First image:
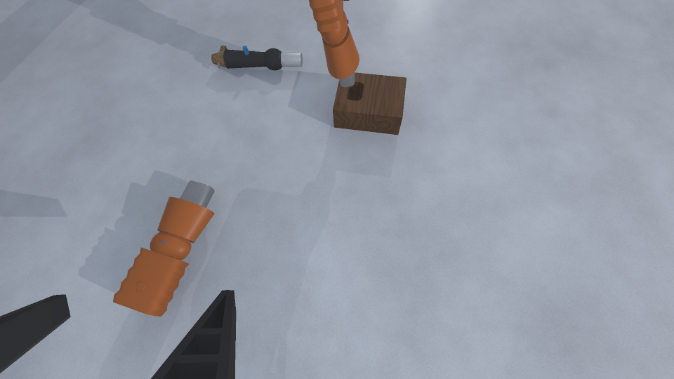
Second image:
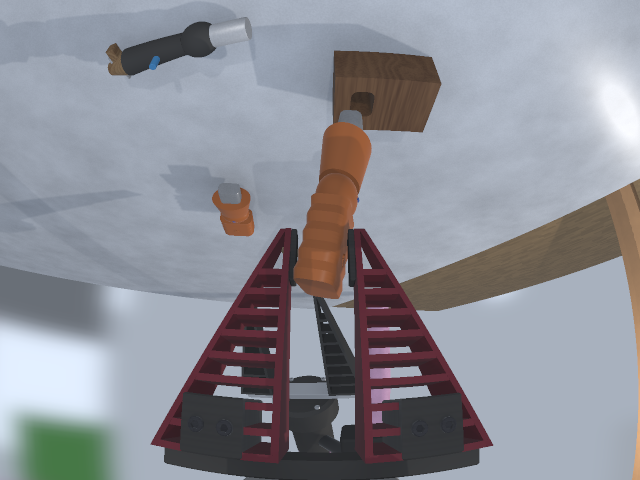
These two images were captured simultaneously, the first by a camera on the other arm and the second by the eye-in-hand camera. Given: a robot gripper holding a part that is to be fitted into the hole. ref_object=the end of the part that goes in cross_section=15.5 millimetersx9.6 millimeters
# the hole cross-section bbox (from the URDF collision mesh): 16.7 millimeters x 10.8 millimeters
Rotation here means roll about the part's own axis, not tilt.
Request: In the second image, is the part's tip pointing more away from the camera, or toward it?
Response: away

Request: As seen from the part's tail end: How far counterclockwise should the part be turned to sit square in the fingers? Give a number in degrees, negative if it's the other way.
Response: -9

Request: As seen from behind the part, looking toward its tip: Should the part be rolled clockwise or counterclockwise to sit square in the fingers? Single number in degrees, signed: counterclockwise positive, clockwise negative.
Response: -9

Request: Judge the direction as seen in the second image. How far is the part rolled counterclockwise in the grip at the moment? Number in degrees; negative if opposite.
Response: +9

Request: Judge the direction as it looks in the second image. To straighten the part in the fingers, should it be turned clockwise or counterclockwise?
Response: clockwise

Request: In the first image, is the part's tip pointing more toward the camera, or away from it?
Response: away
